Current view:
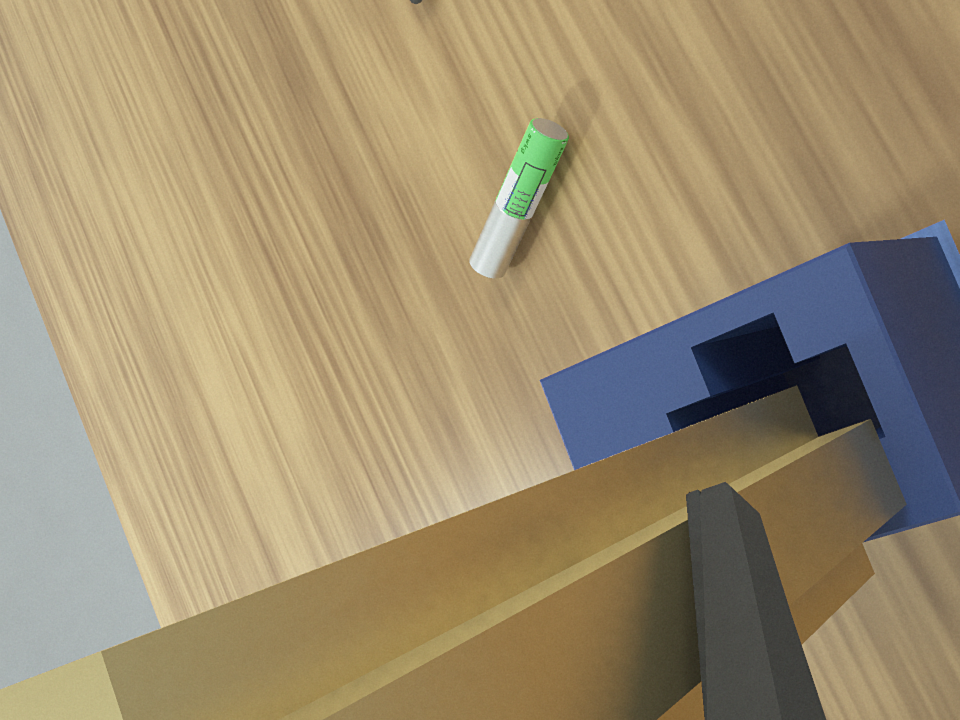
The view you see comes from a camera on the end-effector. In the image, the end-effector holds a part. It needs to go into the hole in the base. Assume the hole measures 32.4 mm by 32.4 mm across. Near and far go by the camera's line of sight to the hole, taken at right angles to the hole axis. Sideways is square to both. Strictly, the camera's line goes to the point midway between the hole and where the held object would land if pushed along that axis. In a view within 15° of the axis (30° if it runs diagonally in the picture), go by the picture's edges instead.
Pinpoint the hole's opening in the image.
(769, 424)
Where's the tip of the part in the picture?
(795, 491)
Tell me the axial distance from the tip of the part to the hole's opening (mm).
0.1
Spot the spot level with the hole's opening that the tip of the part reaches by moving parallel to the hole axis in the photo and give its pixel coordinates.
(795, 491)
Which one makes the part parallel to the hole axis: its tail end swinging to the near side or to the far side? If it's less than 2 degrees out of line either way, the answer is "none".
none
